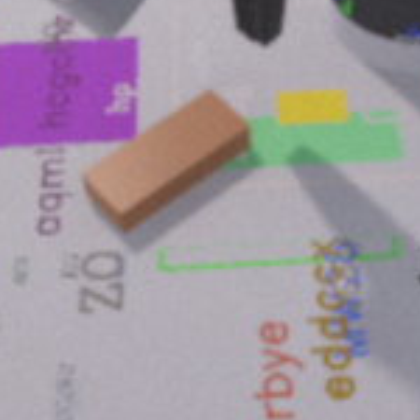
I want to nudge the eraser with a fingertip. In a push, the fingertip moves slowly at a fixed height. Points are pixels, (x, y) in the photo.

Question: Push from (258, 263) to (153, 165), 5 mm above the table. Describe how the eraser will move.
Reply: It slides, and turns clockwise by about 25° (seen from above).
